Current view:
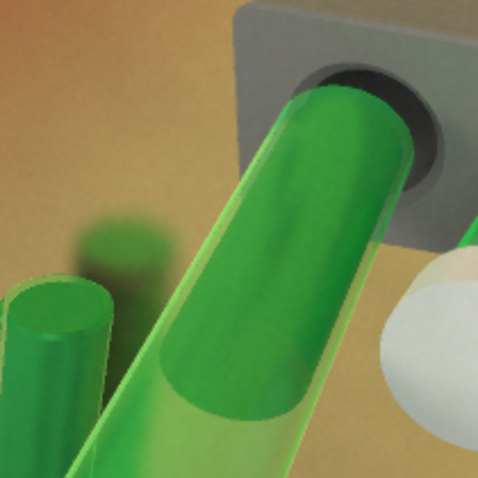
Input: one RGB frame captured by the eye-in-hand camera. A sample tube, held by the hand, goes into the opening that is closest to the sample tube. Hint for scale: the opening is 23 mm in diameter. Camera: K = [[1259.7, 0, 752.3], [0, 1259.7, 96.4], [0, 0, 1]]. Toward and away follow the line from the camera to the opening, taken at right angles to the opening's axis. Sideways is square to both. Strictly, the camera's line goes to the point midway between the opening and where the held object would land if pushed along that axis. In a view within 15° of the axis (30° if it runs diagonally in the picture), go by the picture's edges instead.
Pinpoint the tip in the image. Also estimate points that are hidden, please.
(347, 140)

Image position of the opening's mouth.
(365, 138)

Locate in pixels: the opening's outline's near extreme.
(406, 95)

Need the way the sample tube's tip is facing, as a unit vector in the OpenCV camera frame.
[0.00, -0.53, 0.85]

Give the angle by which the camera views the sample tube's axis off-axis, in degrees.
38

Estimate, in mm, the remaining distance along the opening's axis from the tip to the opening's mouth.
4.2 mm

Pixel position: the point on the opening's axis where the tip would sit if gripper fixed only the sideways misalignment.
(354, 150)

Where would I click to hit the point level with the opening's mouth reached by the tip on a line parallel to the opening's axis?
(358, 128)

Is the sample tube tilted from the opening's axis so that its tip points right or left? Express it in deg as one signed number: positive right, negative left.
-11

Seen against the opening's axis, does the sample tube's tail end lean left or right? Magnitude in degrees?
11° right

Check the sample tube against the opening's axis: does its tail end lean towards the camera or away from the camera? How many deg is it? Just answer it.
1° away

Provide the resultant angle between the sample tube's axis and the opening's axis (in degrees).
11
